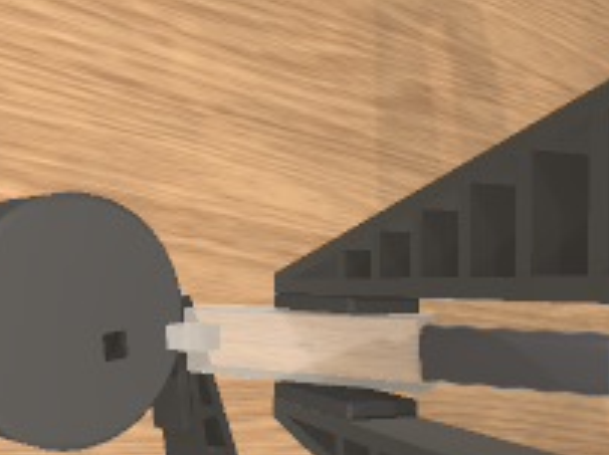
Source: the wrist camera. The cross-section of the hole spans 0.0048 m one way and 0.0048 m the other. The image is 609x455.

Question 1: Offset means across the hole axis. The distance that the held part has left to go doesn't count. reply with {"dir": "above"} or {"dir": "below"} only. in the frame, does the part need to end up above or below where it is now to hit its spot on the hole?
{"dir": "below"}

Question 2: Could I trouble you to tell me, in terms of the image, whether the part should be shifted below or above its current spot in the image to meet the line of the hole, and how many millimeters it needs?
Below, 2.7 mm

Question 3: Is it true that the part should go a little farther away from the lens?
No

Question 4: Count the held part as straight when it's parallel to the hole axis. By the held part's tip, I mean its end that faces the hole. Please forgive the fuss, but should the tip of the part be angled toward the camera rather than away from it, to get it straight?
No
